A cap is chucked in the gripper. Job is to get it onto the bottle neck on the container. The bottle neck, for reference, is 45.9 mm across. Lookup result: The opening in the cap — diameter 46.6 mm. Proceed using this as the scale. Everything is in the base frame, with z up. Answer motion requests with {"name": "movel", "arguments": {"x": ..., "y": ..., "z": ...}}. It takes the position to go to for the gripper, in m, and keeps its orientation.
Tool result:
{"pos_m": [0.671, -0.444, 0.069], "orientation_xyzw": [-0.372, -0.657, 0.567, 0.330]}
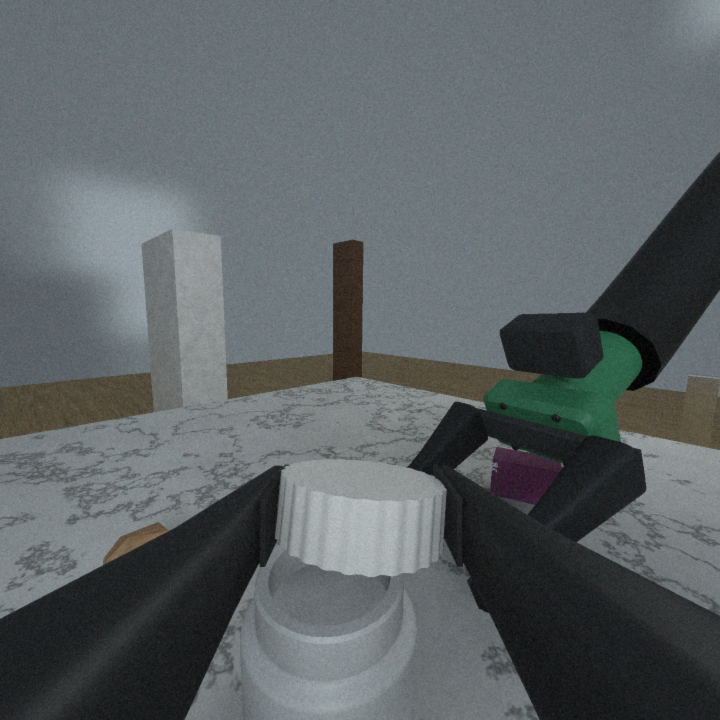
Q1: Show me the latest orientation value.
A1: [-0.372, -0.657, 0.567, 0.330]
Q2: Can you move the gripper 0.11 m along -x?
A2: {"name": "movel", "arguments": {"x": 0.561, "y": -0.444, "z": 0.069}}
